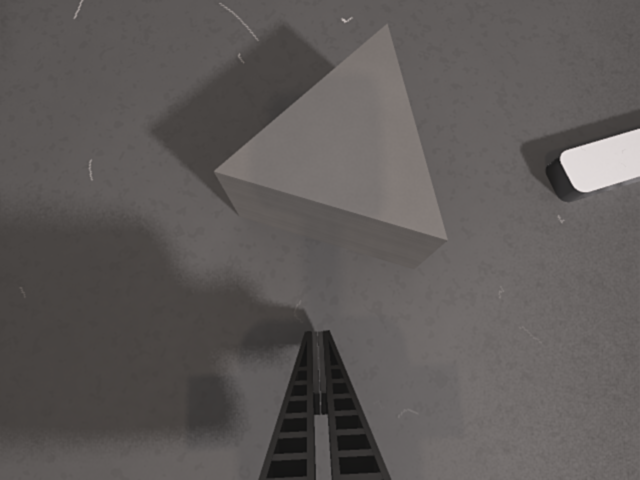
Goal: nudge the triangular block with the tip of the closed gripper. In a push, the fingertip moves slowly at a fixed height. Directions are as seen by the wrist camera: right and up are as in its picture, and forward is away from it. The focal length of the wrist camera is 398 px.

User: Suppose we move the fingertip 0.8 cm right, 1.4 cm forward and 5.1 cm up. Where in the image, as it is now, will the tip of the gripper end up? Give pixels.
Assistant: [337, 208]

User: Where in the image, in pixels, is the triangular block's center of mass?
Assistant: [345, 168]

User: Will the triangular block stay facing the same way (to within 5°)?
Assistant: Yes.

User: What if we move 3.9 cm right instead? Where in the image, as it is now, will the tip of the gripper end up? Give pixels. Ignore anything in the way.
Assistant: [422, 341]

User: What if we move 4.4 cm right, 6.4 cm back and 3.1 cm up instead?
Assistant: [524, 274]

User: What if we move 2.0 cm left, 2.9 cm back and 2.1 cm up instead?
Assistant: [250, 297]
